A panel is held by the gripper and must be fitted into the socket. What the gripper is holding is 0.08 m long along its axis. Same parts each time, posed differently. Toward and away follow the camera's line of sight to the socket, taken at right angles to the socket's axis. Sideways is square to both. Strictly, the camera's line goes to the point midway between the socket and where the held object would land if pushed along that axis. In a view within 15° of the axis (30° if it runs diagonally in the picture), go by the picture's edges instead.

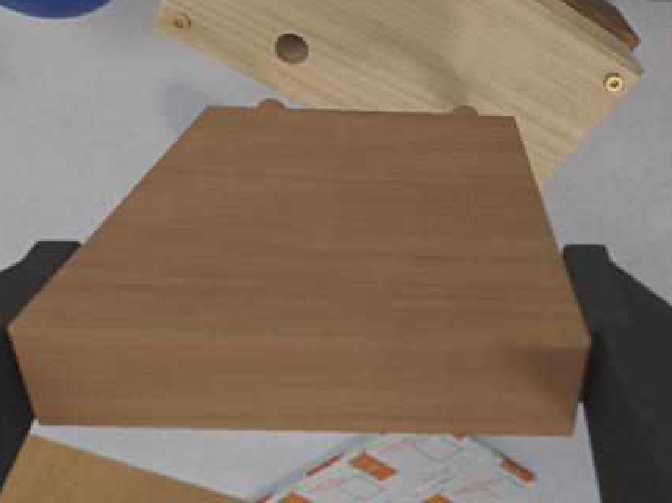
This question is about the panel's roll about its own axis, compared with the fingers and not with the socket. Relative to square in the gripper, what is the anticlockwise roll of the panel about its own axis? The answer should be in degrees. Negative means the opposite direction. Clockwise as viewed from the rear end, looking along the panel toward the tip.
-1.4
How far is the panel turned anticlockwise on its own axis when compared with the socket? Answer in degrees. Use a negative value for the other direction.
30.1
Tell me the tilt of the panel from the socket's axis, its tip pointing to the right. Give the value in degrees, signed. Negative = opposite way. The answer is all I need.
1.6
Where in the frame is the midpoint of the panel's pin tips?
[368, 115]
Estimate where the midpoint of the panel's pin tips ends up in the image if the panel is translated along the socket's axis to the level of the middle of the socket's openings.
[369, 107]
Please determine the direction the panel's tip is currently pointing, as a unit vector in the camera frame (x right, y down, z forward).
[-0.01, -0.41, 0.91]

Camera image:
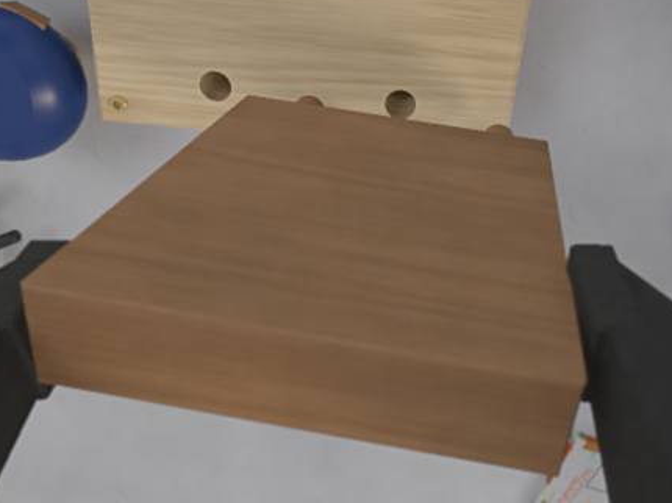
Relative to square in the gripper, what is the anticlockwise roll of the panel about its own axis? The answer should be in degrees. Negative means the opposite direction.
-6.1
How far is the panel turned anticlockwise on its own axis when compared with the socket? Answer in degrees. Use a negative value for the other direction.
-0.7
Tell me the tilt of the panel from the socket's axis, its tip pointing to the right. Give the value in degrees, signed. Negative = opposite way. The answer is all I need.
6.6
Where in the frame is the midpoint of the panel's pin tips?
[403, 123]
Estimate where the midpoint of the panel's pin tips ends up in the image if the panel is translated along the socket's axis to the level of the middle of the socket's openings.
[404, 111]
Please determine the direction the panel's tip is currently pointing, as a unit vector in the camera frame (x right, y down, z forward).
[0.11, -0.38, 0.92]

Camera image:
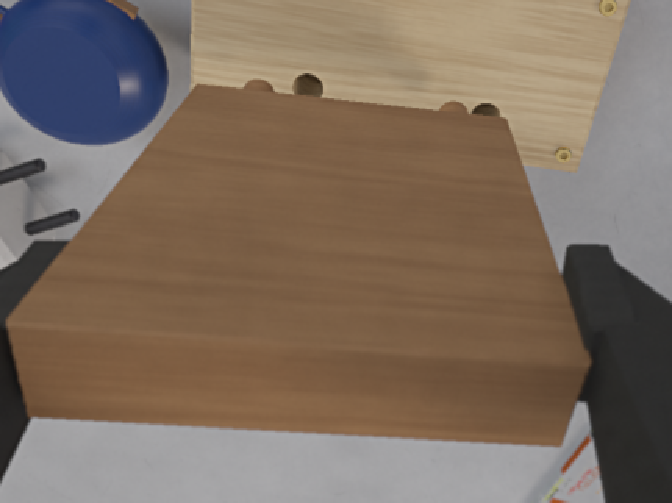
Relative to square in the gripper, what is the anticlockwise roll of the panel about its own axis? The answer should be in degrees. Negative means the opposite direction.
-7.1
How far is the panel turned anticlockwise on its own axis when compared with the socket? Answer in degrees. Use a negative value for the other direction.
2.3
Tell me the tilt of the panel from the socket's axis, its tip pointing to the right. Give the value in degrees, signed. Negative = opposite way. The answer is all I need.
-1.8
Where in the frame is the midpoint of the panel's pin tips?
[357, 103]
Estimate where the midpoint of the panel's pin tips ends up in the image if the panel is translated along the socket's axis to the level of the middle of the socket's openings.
[361, 88]
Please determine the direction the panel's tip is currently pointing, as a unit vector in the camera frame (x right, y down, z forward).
[-0.04, -0.45, 0.89]

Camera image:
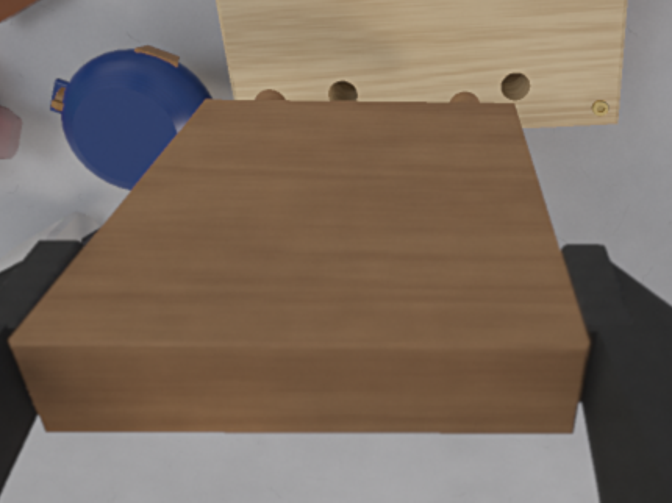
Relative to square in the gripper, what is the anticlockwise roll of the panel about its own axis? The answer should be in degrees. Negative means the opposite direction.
0.0
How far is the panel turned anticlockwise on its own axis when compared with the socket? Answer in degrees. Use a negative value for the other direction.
-3.6
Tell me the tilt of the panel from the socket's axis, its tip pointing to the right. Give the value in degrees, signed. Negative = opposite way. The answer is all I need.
-0.5
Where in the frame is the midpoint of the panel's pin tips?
[368, 103]
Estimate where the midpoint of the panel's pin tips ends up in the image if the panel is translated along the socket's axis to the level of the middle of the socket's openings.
[374, 81]
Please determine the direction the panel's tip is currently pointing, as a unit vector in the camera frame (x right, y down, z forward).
[-0.01, -0.45, 0.89]

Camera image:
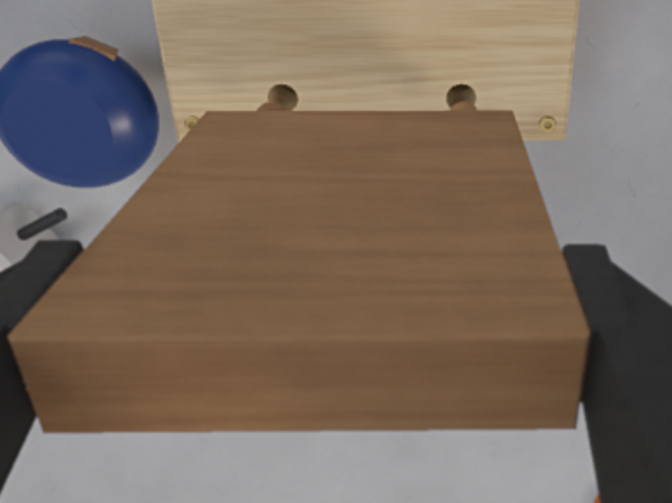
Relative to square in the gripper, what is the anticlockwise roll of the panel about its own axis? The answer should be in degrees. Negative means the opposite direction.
0.8
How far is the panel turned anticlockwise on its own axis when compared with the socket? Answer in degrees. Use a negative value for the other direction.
0.0
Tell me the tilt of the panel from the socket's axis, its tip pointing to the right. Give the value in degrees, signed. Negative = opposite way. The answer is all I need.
-0.1
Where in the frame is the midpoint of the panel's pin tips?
[368, 115]
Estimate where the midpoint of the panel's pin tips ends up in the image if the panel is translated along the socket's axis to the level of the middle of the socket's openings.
[372, 98]
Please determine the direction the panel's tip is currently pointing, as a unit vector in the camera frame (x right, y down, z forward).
[-0.01, -0.41, 0.91]

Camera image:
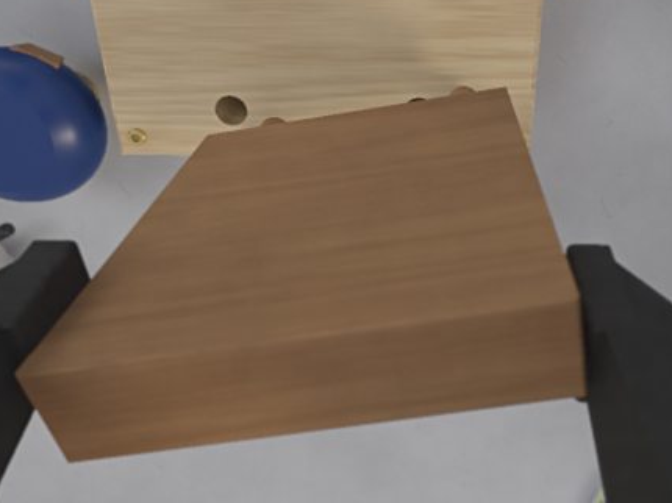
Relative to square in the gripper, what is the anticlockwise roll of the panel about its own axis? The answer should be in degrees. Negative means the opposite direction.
10.5
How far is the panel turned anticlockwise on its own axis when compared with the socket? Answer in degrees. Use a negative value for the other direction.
10.5
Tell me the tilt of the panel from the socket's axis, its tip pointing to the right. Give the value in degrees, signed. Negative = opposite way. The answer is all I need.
-0.5
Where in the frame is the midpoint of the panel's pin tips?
[368, 115]
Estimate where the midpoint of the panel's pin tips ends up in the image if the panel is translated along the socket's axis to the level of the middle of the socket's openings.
[369, 110]
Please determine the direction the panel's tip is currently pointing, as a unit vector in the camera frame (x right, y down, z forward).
[-0.01, -0.41, 0.91]

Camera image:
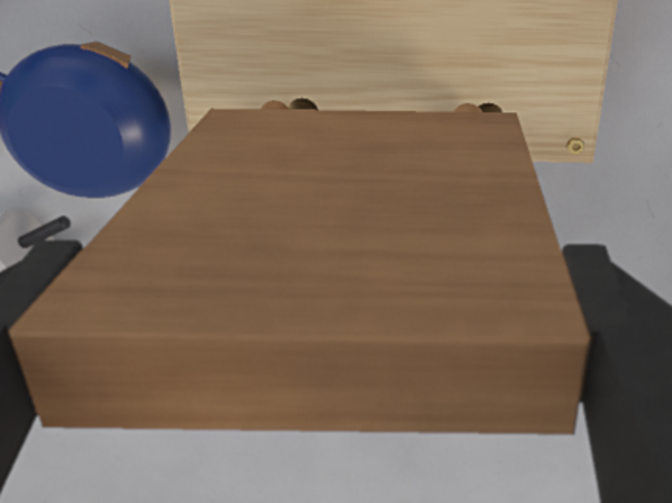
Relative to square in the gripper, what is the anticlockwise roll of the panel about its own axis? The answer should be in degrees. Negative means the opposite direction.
0.0
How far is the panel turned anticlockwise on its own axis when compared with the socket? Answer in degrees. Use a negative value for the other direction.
0.8
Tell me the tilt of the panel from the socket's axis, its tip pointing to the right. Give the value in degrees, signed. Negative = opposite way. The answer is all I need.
0.6
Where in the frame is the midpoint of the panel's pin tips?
[372, 115]
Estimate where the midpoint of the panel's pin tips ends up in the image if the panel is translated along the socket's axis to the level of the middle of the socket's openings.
[373, 108]
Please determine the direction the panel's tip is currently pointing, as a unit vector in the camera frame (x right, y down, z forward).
[0.00, -0.41, 0.91]
